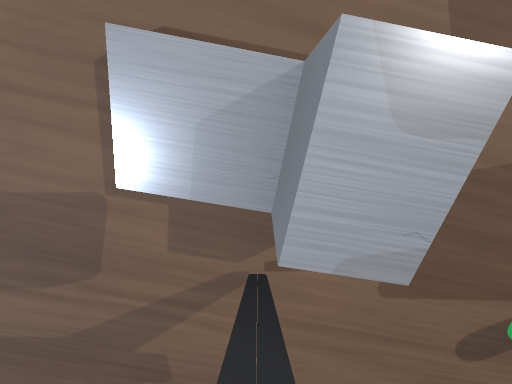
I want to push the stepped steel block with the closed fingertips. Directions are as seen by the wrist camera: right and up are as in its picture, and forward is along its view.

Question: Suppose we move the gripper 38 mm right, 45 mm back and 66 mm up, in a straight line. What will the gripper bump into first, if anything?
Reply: The stepped steel block

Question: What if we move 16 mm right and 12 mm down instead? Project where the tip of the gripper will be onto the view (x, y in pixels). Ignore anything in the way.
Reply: [292, 302]
